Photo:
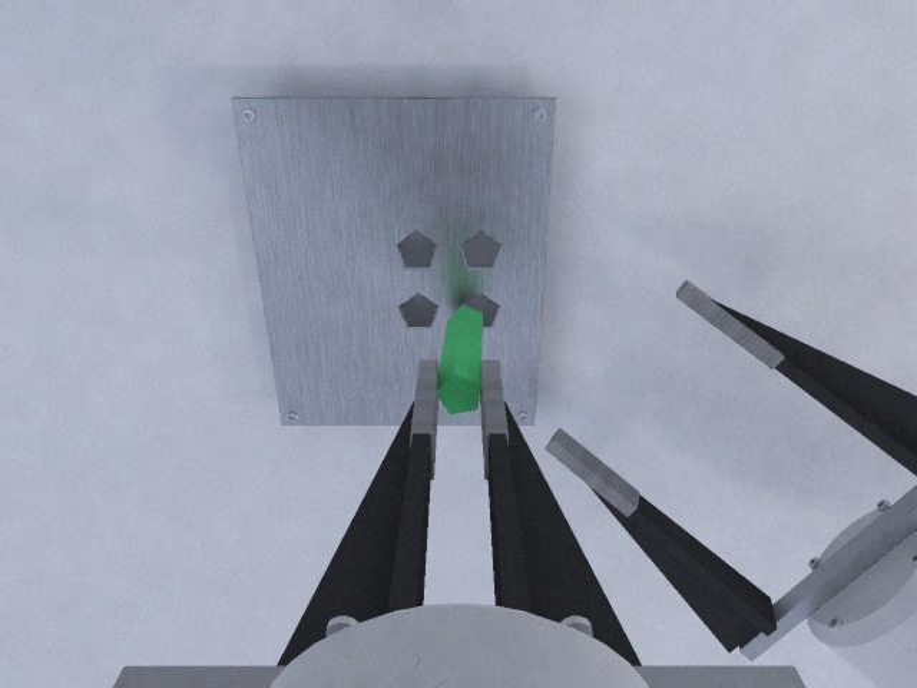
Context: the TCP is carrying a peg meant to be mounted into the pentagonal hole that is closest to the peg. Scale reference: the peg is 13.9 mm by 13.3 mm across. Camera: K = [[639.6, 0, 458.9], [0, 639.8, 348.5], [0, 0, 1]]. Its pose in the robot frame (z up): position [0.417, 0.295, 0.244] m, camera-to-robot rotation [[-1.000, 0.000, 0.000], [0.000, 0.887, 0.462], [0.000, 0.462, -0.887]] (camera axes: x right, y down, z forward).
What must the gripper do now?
Tilt the peg's tail end 2 deg right and 3 deg farther from the camera, pivoting on its leading end. Twist it 13 deg clockwise, as seen from its tail end. Move the peg 5.4 mm right. Then slide it straight in.
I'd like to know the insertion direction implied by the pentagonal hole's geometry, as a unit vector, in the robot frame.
[0.00, 0.00, -1.00]
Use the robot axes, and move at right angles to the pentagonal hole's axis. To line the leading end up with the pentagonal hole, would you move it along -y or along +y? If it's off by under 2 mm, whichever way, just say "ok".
ok
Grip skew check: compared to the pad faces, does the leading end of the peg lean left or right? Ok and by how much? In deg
3 deg right
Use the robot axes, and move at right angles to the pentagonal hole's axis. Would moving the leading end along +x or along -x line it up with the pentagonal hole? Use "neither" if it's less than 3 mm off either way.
-x
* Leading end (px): (466, 322)
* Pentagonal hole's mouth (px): (480, 312)
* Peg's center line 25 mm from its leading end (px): (463, 349)
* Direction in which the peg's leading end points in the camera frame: [0.05, -0.41, 0.91]
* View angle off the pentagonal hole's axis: 24 deg
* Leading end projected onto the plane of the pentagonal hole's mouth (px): (466, 313)
